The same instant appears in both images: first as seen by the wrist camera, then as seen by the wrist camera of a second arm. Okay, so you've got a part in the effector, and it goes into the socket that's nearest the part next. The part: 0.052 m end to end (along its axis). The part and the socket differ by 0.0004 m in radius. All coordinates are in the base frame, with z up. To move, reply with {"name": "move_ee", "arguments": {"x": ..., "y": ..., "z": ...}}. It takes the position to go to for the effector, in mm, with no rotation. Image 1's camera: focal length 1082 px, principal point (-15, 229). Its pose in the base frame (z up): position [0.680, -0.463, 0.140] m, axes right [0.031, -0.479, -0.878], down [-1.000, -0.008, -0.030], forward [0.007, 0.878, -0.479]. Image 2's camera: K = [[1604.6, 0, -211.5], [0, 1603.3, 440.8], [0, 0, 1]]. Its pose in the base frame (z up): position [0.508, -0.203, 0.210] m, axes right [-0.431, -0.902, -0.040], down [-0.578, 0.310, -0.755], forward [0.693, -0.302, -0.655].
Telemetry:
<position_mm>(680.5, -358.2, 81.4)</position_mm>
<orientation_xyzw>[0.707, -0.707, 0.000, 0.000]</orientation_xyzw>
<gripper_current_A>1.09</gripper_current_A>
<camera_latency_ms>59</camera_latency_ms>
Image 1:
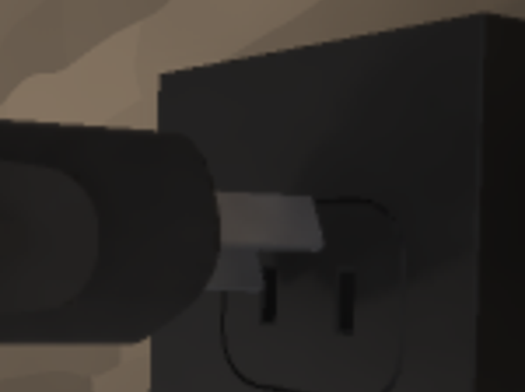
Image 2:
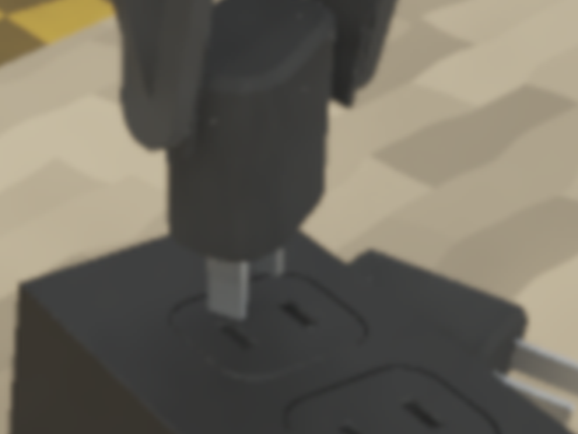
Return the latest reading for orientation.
[0.707, -0.707, 0.000, 0.000]
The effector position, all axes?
(680.5, -358.2, 81.4)
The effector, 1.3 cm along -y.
{"name": "move_ee", "arguments": {"x": 680.5, "y": -371.2, "z": 81.4}}
